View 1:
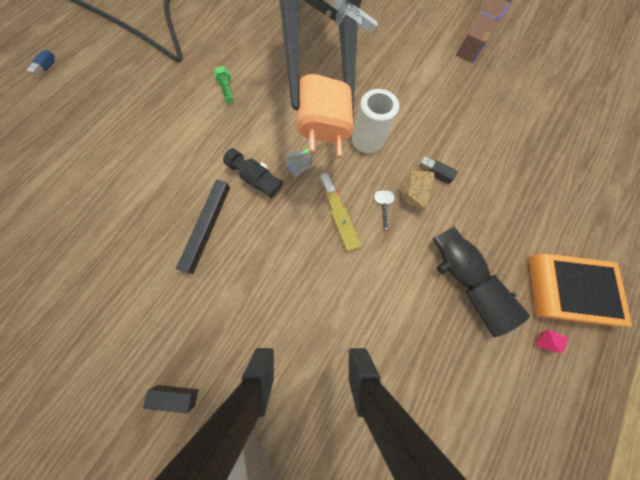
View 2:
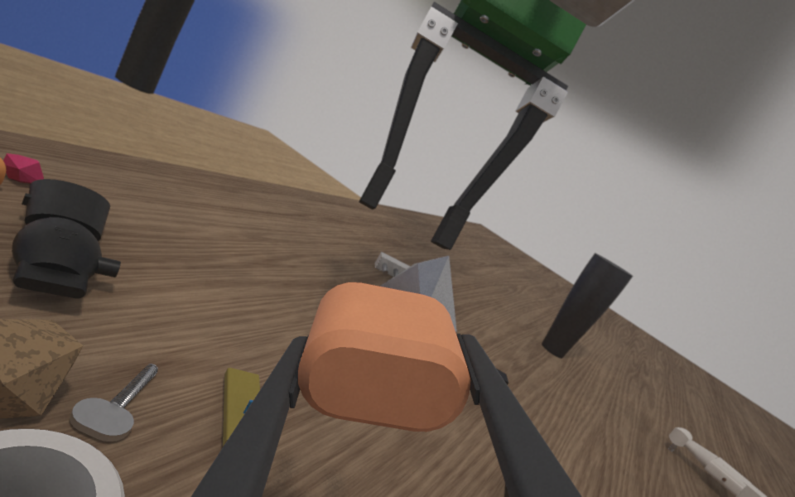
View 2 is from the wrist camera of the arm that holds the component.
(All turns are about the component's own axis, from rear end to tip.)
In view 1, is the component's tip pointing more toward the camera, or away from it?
Toward

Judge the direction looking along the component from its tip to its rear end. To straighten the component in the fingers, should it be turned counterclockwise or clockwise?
Clockwise
